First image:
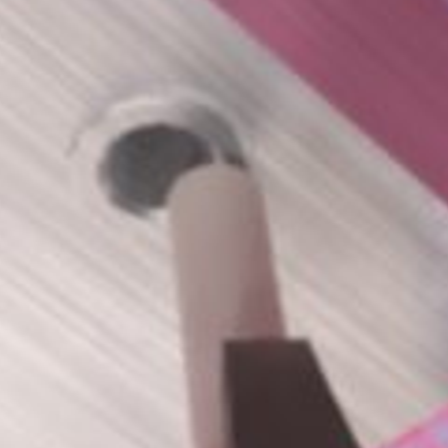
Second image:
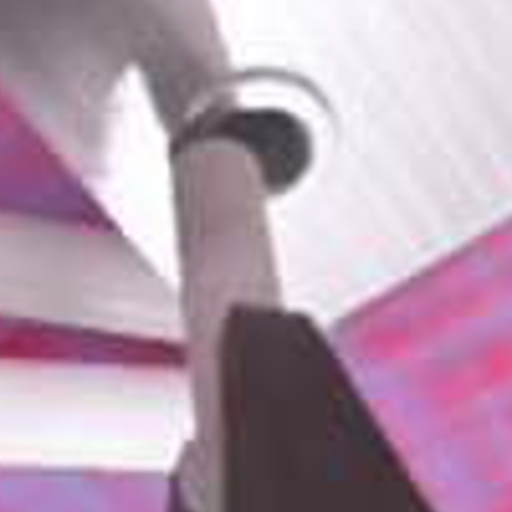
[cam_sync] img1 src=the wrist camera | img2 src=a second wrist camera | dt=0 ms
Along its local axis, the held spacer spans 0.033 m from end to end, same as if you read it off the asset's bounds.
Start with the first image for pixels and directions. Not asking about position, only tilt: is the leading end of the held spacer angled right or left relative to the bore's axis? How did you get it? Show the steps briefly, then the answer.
Leading end at (215,203)
10 mm back along its center line: (227,288)
If it were straight, that would be at (216,293)
The difference has a component of 11.0 px right
At about 14.0 px/mm, that's 11.0 / 14.0 = 0.8 mm
Its rear end leans asin(0.8 / 10) = 5° that way, so its leading end points left
Final answer: Left

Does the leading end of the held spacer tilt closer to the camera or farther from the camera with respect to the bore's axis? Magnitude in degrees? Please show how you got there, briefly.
Leading end at (215,203)
10 mm back along its center line: (227,288)
If it were straight, that would be at (216,293)
The difference has a component of 4.4 px closer to the camera
At about 10.26 px/mm, that's 4.4 / 10.26 = 0.4 mm
Its rear end leans asin(0.4 / 10) = 2° that way, so its leading end points farther from the camera
Final answer: 2° farther
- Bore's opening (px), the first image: (161,173)
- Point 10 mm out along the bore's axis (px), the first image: (158,258)
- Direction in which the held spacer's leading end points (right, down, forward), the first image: [0.00, -0.58, 0.82]
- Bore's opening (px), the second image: (255,155)
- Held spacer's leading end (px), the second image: (213,176)
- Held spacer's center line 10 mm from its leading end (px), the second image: (226,258)
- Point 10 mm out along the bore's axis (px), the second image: (281,230)
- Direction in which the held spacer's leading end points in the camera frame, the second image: [0.00, -0.58, 0.82]
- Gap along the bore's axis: 3.5 mm
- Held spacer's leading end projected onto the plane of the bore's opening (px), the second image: (206,151)
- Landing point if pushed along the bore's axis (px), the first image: (214,174)

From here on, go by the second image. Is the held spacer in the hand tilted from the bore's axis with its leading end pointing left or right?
Right

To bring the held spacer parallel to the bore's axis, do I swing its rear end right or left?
Right

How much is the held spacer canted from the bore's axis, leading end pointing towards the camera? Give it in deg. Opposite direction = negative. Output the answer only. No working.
0
